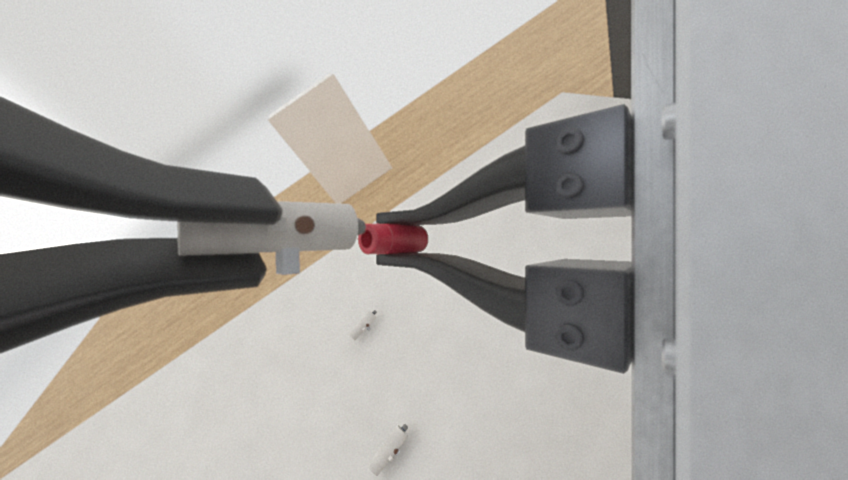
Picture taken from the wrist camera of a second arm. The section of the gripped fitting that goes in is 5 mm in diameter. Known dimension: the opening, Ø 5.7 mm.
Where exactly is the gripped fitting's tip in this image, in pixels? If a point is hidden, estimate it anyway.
(362, 226)
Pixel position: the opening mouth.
(366, 238)
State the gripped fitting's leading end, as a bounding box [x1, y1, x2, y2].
[359, 220, 365, 233]
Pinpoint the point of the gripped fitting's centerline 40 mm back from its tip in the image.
(191, 226)
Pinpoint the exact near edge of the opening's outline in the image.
(372, 239)
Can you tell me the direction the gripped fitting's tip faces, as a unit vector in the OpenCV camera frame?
[0.77, -0.02, 0.64]
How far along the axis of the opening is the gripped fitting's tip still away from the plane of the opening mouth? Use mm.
3.0 mm
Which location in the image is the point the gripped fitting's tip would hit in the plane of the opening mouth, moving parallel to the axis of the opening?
(370, 227)
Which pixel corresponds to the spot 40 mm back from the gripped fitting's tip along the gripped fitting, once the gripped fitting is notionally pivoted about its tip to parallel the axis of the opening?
(194, 221)
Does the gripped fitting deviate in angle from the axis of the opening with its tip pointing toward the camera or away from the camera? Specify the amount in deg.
Toward, 6.8 degrees
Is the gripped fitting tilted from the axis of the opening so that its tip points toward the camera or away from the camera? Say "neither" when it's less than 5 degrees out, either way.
Toward
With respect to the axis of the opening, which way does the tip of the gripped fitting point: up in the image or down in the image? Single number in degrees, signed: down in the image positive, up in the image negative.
-1.5
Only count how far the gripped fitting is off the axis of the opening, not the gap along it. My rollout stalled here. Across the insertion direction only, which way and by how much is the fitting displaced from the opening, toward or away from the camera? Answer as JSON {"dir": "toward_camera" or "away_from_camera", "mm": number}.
{"dir": "toward_camera", "mm": 2.0}
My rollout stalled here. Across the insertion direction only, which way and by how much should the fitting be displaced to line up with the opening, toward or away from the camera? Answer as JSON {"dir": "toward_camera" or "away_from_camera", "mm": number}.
{"dir": "away_from_camera", "mm": 2.0}
